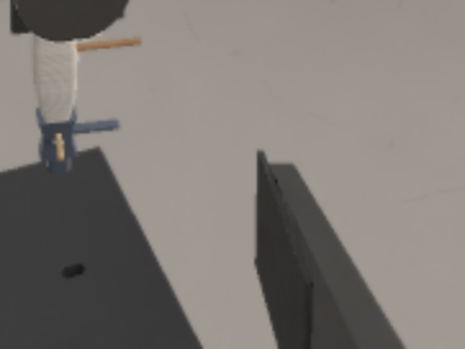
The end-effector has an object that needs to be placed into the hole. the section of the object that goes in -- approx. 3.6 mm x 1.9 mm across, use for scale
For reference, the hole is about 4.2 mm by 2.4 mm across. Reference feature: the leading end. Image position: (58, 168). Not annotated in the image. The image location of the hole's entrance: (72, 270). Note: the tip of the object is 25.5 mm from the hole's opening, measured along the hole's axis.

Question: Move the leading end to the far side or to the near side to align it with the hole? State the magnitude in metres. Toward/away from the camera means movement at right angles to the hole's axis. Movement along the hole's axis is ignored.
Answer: 0.001 m to the far side
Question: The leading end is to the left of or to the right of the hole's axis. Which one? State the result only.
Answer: Left
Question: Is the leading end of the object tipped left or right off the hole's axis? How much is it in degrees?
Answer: 1° right
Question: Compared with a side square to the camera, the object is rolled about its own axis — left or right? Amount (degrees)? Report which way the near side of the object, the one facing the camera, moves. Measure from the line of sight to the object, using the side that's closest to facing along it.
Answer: Can't tell exactly from this view: probably between 13° left and 22° right. A closer look or another angle would help.
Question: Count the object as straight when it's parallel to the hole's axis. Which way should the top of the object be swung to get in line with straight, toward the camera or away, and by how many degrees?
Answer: Away from the camera, 12°
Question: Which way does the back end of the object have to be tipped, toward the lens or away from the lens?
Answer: Away from the lens
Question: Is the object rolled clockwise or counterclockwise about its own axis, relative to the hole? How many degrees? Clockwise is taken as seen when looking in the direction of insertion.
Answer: Hard to tell from this view: probably between 33° clockwise and 2° counterclockwise. I'd look again from closer, or from another side.
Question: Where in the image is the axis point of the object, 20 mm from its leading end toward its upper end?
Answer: (55, 95)
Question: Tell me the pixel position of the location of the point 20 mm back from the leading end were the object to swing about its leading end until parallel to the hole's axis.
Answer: (57, 74)
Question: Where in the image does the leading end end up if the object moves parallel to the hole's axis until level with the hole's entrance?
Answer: (59, 273)
